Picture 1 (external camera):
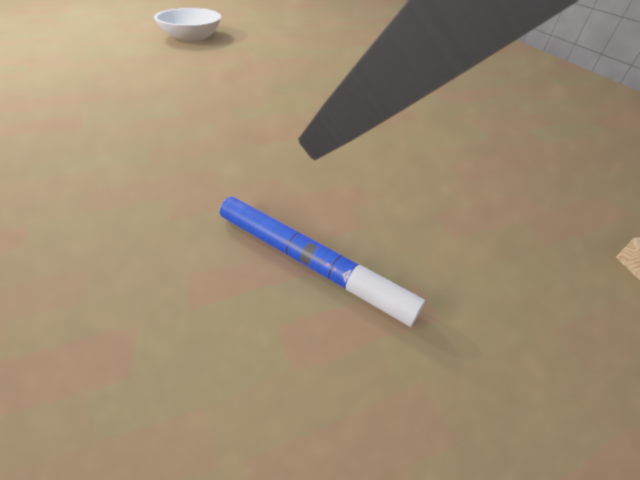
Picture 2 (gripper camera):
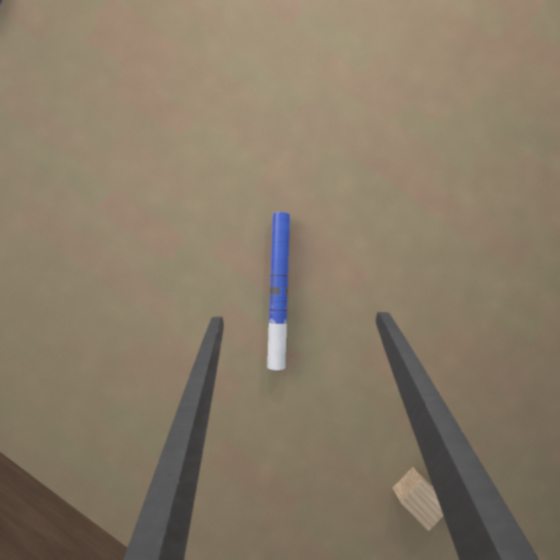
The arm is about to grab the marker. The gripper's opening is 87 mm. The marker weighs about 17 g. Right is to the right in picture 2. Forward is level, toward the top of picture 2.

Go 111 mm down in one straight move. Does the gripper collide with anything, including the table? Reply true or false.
true
